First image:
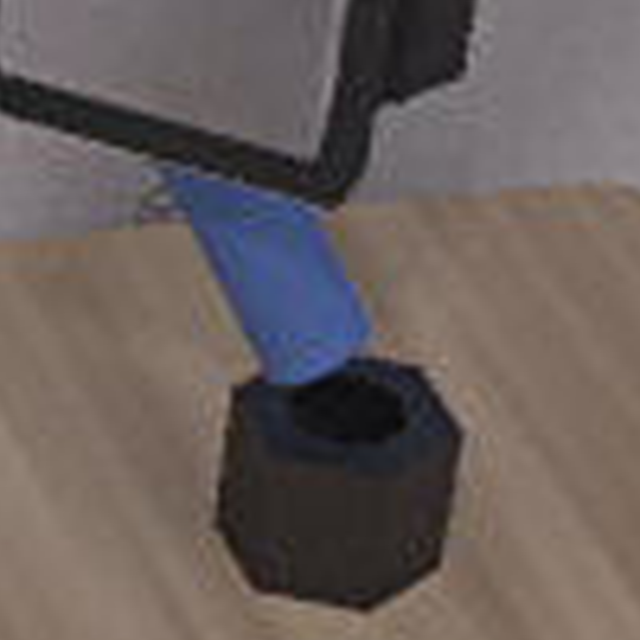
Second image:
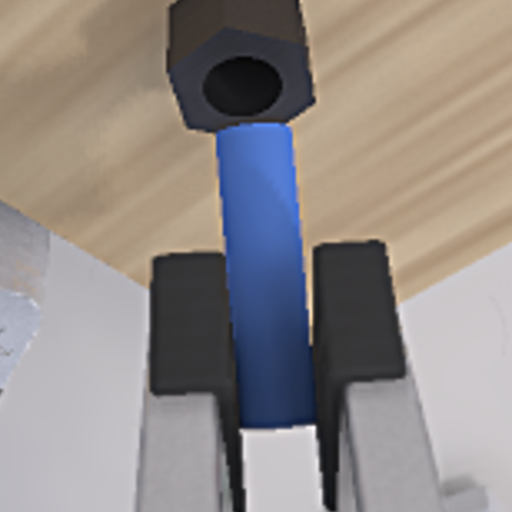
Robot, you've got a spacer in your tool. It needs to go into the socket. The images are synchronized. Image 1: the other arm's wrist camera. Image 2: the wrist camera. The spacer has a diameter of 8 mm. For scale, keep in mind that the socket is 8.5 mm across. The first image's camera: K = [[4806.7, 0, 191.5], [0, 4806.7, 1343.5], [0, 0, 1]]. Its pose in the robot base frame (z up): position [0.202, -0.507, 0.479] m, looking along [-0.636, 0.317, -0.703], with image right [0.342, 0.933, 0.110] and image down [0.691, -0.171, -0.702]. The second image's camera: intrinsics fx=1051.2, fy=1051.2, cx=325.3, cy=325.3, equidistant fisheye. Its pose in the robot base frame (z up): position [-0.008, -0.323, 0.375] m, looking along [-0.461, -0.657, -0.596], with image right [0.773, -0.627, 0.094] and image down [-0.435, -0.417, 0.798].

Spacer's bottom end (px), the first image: x=318, y=352
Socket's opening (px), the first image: x=347, y=410
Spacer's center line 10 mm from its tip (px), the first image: x=255, y=228
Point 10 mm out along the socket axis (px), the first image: x=367, y=288
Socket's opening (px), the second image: x=242, y=87
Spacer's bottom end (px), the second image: x=253, y=132
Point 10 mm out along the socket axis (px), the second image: x=246, y=151
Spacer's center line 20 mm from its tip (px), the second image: x=270, y=322
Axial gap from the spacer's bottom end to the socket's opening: 4.5 mm
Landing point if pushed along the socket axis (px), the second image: x=251, y=104
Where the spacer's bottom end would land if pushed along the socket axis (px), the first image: x=310, y=406
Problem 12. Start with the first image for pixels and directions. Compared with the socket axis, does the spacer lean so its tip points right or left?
Right
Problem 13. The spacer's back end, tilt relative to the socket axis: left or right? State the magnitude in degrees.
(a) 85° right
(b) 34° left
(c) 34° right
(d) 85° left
b
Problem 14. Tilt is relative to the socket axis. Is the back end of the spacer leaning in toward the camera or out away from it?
away
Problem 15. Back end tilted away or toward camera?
away
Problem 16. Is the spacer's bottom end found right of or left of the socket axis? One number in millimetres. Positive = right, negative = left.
-2.6
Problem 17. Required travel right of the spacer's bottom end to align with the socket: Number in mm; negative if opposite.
+2.6
